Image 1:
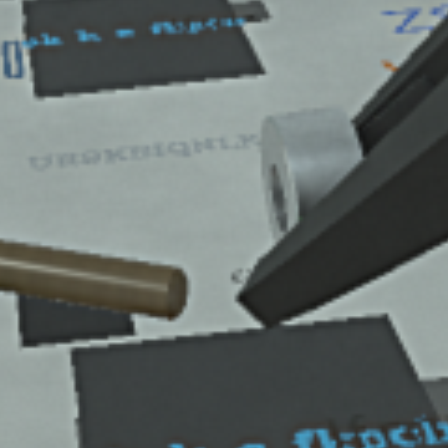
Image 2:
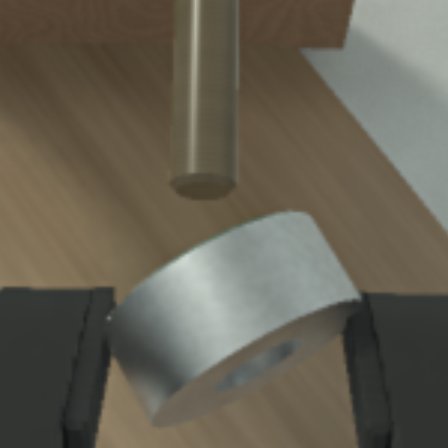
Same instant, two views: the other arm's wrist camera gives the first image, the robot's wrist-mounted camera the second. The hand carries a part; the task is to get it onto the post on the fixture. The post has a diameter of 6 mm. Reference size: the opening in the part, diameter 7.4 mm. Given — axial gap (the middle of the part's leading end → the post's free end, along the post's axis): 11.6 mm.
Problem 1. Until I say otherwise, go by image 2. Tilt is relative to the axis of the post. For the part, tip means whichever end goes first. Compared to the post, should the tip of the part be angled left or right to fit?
Right.
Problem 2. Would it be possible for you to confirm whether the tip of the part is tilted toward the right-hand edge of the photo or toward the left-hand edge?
It is tilted toward the left-hand edge.
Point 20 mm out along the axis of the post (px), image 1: (357, 323)
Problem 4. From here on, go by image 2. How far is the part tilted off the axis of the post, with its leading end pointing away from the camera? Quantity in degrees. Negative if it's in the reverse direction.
2
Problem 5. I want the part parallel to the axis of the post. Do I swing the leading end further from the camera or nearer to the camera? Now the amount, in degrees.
Nearer, 2 deg
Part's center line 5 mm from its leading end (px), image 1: (325, 192)
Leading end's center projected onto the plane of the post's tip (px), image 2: (210, 134)
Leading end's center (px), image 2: (207, 277)
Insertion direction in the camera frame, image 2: [0.02, -0.96, 0.27]
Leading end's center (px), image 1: (278, 199)
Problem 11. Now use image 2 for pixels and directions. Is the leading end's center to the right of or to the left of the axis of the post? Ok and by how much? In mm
Right, 1 mm
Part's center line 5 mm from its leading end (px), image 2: (240, 334)
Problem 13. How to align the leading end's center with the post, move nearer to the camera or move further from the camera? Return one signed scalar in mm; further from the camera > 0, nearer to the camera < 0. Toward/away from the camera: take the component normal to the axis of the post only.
13
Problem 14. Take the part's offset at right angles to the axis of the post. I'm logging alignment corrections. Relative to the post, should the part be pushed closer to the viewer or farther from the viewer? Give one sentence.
It should be pushed farther from the viewer.
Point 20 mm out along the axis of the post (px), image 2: (197, 415)
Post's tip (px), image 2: (202, 191)
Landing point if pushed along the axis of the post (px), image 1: (176, 186)
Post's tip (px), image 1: (181, 294)
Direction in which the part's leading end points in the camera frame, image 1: [-0.99, 0.14, -0.03]
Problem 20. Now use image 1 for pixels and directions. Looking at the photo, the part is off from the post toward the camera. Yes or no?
Yes
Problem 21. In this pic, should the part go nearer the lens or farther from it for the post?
Farther
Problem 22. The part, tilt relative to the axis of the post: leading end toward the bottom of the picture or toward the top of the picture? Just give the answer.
Down
